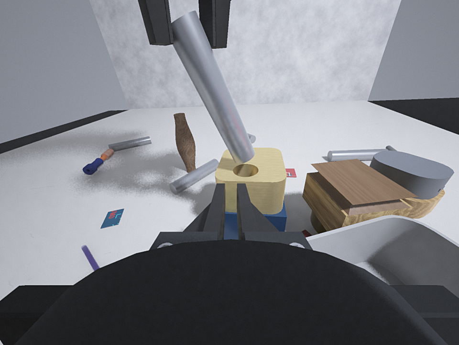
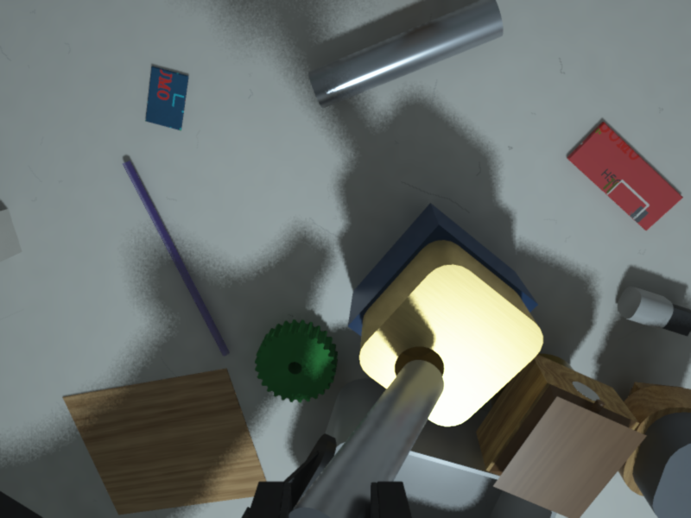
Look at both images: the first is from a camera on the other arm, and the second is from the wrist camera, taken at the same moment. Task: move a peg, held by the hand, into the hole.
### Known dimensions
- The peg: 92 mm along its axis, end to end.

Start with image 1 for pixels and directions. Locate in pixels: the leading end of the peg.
(244, 156)

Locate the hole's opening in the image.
(245, 170)

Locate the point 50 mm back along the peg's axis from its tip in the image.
(216, 98)

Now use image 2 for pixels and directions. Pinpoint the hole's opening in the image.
(419, 368)

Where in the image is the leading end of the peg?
(421, 381)

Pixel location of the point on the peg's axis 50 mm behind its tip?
(377, 448)

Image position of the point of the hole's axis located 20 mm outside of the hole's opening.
(422, 395)

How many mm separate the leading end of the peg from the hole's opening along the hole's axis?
12.7 mm

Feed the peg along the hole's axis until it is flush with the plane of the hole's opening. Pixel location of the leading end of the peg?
(419, 365)

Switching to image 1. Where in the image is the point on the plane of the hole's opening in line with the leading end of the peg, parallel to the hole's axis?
(244, 169)

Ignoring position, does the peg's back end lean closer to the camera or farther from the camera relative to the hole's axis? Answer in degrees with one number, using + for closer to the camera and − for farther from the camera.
8

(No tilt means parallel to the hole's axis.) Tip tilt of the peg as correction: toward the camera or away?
As correction, the tip should be tilted 8° toward the camera.

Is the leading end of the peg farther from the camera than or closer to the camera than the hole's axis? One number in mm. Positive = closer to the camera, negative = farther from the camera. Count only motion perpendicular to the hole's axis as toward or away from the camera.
-1.6

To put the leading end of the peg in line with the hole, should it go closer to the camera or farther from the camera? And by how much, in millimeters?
closer, 1.6 mm

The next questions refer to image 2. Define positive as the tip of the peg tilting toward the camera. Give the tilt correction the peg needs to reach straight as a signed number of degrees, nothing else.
8

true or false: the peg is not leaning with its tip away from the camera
false
